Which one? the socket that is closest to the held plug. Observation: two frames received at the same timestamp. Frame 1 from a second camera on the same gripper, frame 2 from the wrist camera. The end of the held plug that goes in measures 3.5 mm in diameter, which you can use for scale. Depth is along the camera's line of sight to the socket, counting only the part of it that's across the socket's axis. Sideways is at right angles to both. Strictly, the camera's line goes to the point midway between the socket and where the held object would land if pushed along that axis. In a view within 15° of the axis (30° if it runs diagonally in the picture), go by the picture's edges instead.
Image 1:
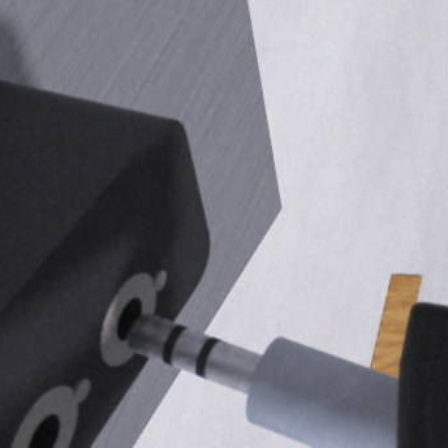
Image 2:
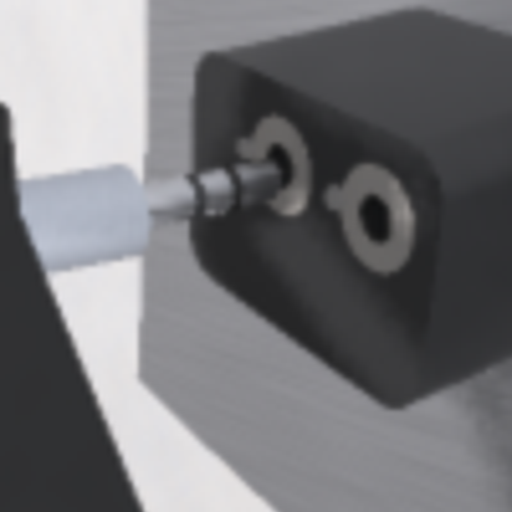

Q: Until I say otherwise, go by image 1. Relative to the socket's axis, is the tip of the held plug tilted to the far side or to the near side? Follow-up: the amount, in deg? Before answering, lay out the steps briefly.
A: If it were straight, the held plug would be seen about 61° from end-on
It's seen about 63° from end-on
Its tail end leans 63 - 61 = 2° to the far side, so its tip points to the near side
Answer: 2 degrees to the near side

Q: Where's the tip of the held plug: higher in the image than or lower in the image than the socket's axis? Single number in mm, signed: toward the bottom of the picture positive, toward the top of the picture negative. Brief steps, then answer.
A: Tip at (135,329), socket at (129,318)
Gap along the axis ≈ 1.5 mm
Pushed straight in, it lands at (121,325)
Its miss has a component of 8.6 px toward the bottom of the picture
Scale that way ≈ 11.51 px/mm
Offset = 8.6 / 11.51 = 0.7 mm
Answer: 0.7

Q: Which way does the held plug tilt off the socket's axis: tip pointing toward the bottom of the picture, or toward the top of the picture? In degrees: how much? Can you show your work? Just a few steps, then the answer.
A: Tip at (135,329)
20 mm back along its center line: (327,401)
If it were straight, that would be at (329,390)
The difference has a component of 11.2 px toward the bottom of the picture
At about 12.57 px/mm, that's 11.2 / 12.57 = 0.9 mm
Its tail end leans asin(0.9 / 20) = 3° that way, so its tip points toward the top of the picture
Answer: 3 degrees up

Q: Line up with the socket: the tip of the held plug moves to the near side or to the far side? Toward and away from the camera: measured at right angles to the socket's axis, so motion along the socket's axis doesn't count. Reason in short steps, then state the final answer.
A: Image 1: tip at (135,329), socket at (129,318)
Image 2: tip at (273,178), socket at (280,165)
Let g be the gap along the axis, d the offset away from image 1's camera, and s the offset downward in image 1
s ≈ 0.7 mm
In image 1 it looks 0.9 mm out along the axis: 0.87 g + 0.49 d = 0.9
In image 2 it looks 0.9 mm across the axis (down is positive): -1.0 d - 0.04 s = 0.9
Solving: g = 1.6 mm, d = -0.9 mm
Answer: Far side
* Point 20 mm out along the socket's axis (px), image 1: (319,378)
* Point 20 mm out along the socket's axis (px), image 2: (63,218)
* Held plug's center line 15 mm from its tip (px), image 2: (113,212)
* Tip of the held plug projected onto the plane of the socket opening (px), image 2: (287,174)
